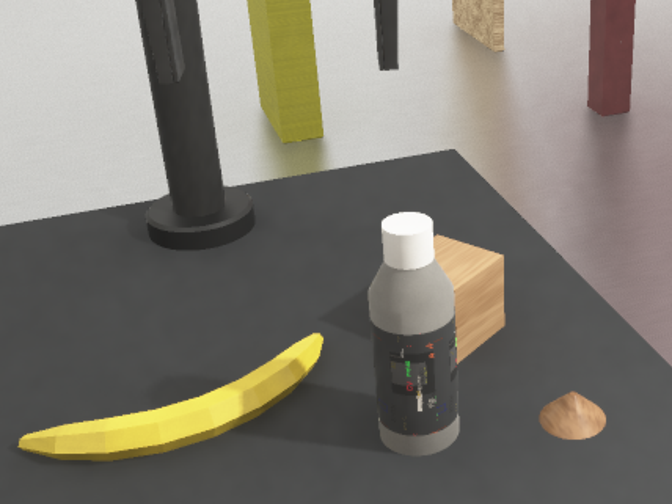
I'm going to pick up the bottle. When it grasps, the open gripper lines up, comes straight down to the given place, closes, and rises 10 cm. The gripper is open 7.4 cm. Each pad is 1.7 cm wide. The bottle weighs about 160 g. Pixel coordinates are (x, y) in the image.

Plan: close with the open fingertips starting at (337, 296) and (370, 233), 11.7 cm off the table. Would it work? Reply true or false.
false
